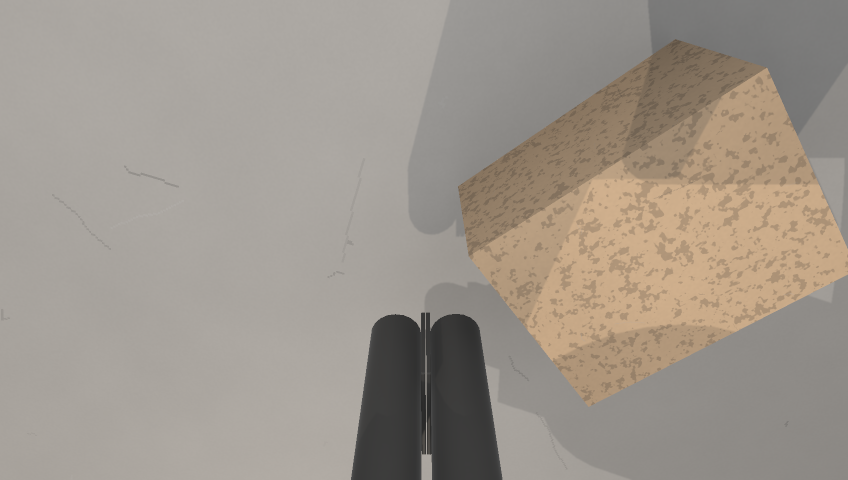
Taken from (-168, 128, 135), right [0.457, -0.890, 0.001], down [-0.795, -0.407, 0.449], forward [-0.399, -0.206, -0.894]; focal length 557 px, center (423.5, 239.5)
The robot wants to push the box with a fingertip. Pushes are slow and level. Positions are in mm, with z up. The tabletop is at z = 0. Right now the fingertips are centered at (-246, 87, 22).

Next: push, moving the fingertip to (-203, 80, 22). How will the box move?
It slides, and turns clockwise by about 25° (seen from above).

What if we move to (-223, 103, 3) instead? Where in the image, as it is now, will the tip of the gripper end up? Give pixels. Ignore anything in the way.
(412, 216)

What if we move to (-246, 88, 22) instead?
(423, 350)
